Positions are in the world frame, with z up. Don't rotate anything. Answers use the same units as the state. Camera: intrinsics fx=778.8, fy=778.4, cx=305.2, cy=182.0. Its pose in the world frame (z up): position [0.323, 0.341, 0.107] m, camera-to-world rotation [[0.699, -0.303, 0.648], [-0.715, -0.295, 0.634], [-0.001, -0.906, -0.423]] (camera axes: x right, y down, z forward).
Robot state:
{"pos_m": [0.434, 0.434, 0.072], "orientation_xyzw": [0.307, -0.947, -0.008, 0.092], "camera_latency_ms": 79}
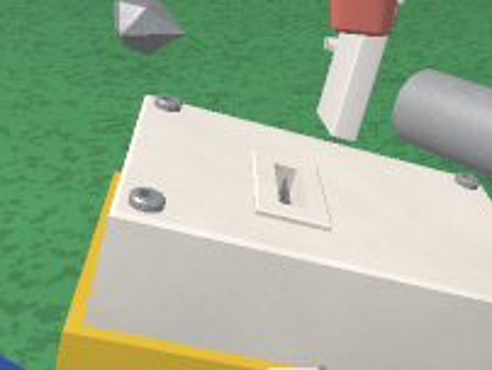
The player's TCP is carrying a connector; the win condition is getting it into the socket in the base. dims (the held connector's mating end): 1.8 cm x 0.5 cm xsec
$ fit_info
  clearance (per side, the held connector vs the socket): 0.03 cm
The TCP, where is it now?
[0.434, 0.434, 0.072]

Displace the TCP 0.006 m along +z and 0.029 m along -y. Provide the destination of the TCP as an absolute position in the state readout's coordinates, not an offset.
[0.434, 0.405, 0.078]
